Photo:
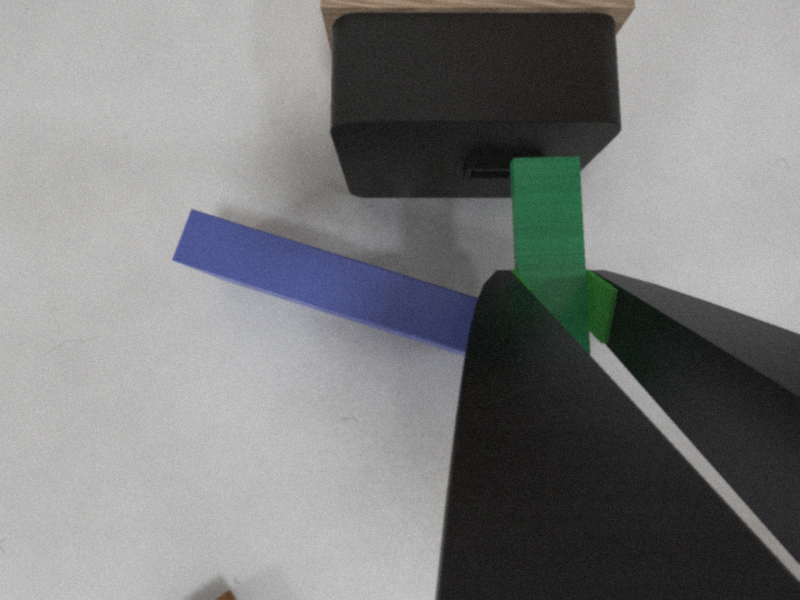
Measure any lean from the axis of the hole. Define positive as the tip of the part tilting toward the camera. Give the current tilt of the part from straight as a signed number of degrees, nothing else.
3
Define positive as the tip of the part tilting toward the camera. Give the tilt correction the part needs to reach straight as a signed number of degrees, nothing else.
-3
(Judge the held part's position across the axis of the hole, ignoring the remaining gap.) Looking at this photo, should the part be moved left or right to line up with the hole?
It should be moved left.
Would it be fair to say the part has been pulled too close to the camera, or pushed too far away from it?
pulled
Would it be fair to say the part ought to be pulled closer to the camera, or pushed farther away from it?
pushed
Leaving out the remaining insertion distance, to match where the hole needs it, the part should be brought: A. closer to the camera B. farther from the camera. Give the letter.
B
